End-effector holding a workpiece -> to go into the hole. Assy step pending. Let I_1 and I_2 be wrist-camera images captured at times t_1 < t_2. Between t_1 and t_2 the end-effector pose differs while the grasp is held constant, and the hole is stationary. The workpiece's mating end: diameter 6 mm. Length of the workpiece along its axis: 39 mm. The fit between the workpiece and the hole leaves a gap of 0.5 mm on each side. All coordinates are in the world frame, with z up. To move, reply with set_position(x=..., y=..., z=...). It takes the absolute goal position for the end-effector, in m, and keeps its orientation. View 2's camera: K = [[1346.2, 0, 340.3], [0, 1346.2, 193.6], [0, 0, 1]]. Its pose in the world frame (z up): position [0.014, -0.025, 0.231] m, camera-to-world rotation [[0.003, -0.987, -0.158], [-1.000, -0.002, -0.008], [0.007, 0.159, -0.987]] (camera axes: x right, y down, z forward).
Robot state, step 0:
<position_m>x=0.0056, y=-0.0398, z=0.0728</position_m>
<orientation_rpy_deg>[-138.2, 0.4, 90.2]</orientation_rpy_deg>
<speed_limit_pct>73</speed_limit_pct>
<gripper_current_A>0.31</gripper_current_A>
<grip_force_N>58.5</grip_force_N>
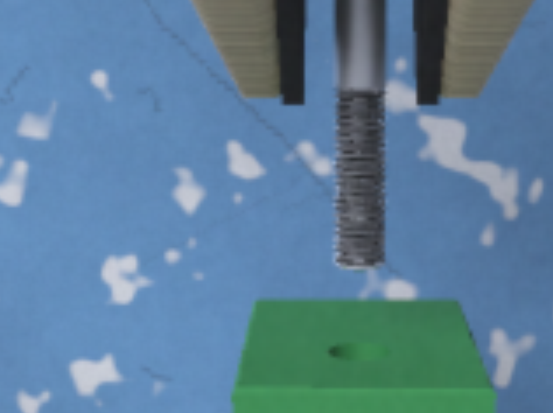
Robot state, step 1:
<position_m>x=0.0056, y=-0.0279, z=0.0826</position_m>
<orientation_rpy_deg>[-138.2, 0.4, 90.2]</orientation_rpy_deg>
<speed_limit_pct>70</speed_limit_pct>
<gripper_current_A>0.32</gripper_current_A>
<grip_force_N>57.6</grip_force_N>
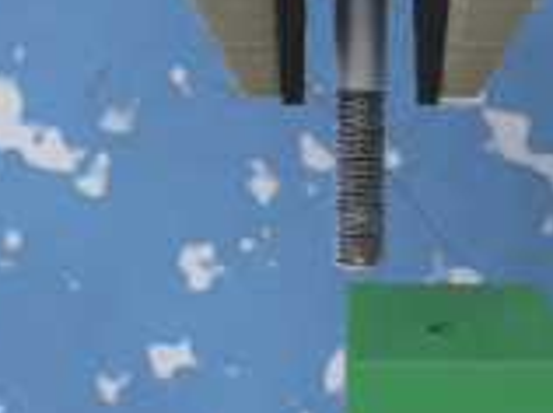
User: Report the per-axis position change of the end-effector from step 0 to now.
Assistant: x=0.0000, y=0.0119, z=0.0098
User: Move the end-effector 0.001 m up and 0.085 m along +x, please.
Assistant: set_position(x=0.0906, y=-0.0279, z=0.0836)
